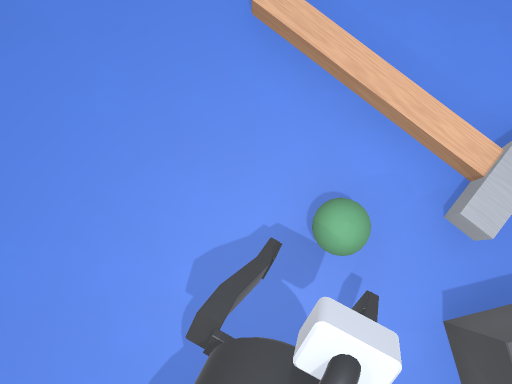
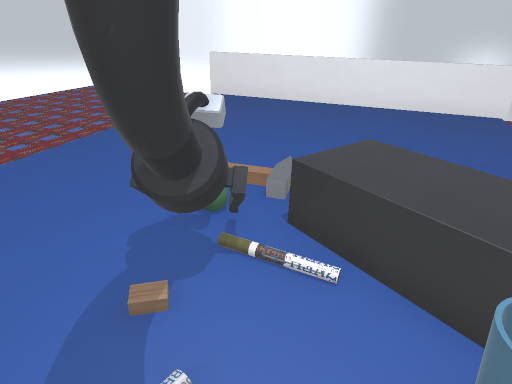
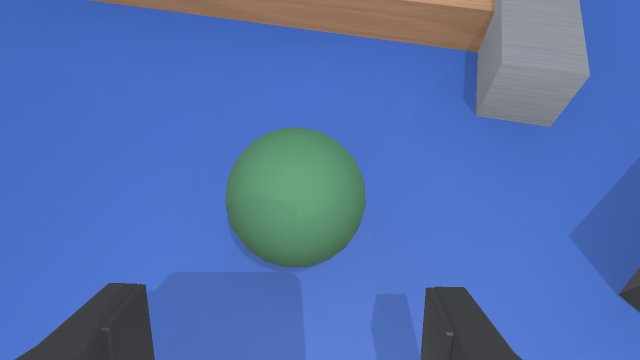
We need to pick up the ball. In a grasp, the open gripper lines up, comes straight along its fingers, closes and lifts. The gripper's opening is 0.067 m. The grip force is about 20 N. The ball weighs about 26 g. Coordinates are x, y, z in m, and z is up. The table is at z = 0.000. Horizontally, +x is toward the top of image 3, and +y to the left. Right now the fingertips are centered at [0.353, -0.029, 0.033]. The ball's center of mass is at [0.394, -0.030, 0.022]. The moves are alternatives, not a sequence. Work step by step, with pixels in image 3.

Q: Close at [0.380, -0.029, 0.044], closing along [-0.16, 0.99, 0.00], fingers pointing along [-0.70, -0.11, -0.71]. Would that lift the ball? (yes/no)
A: Open fingertips: [156, 226] and [415, 187]
Their height above the table: 0.044 m
Way in: clear.
The fingers overlap it by 0.011 m from their tips.
They meet a corner or a slope.
That's too steep for friction to hold.
Answer: no

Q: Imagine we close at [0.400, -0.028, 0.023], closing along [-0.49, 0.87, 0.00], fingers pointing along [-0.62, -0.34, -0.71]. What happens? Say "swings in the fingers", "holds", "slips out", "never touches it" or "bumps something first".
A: Open fingertips: [193, 226] and [378, 137]
Their height above the table: 0.023 m
Way in: clear.
The fingers overlap it by 0.017 m from their tips.
Width at the pads: 0.041 m
Once gripped, the pads press on it about 15° from head-on.
Weight: about 26 g
Center of mass: [296, 197]
The pads can hold that.
Answer: holds

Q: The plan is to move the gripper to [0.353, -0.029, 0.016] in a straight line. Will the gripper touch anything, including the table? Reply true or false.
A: Path of the gripper's tip: [286, 327] to [291, 338]
Height above the table: 0.033 m to 0.016 m
Nothing is in the way.
Answer: false
